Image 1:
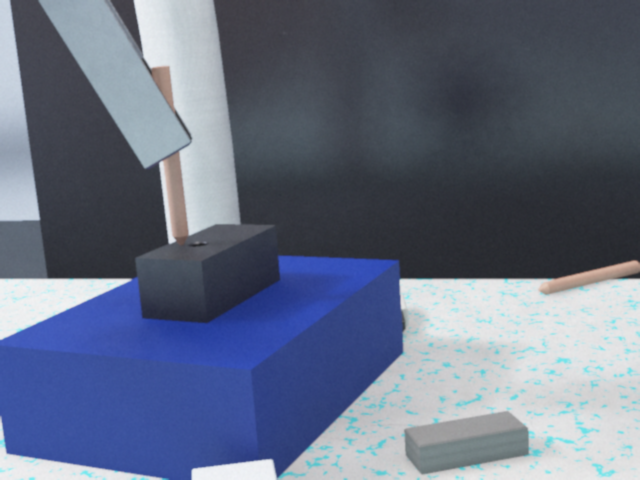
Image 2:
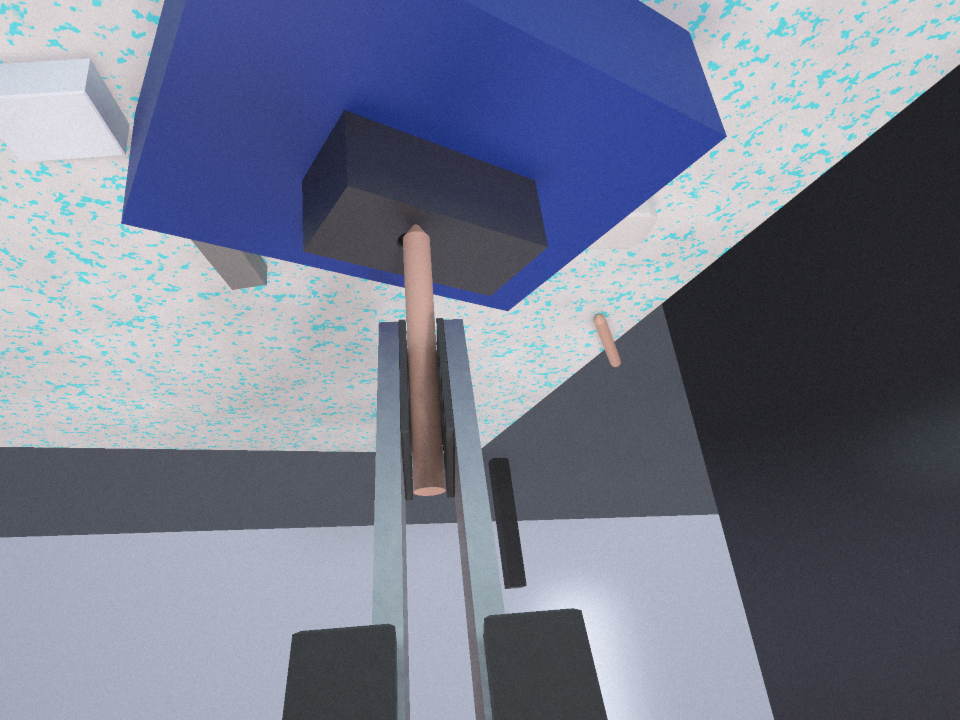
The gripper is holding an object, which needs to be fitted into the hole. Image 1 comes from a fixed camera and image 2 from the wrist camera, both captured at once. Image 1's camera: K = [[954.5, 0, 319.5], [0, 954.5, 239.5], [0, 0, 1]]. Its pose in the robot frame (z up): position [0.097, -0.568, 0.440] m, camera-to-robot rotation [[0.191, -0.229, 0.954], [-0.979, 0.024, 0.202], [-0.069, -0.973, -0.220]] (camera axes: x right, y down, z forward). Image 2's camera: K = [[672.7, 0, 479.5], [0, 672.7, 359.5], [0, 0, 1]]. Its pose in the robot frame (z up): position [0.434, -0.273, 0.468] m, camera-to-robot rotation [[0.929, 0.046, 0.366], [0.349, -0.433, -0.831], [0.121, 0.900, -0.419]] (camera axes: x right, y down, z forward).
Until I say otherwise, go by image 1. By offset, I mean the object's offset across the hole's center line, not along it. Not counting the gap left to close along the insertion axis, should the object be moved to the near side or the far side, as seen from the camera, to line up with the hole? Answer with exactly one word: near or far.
near
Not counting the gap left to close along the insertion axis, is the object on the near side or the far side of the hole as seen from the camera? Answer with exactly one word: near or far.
far
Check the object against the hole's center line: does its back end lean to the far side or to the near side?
near side
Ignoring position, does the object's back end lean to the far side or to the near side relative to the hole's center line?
near side
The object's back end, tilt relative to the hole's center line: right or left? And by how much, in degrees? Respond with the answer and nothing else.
left, 1°
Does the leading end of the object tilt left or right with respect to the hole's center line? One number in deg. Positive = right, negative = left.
1
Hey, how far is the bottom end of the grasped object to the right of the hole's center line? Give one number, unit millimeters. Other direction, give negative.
-7.3
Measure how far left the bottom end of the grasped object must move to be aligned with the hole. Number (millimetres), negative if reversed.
-7.3
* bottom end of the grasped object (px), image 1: [181, 244]
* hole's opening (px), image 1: [198, 244]
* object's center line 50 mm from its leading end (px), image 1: [168, 132]
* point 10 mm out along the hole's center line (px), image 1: [196, 222]
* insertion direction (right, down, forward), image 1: [0.07, 0.97, 0.22]
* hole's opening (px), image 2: [412, 241]
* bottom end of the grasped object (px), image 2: [415, 226]
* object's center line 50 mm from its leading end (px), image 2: [423, 385]
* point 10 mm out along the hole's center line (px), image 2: [414, 269]
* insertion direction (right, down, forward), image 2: [-0.12, -0.90, 0.42]
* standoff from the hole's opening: 0.2 mm
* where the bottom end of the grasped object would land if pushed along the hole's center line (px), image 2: [415, 225]
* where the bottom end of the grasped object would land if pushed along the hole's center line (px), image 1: [181, 245]
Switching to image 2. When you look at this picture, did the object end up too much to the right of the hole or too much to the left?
right
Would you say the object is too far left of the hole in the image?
No
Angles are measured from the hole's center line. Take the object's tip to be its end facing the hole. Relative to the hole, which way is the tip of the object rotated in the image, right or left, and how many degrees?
Right, 2 degrees
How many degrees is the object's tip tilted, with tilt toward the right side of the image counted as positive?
2°
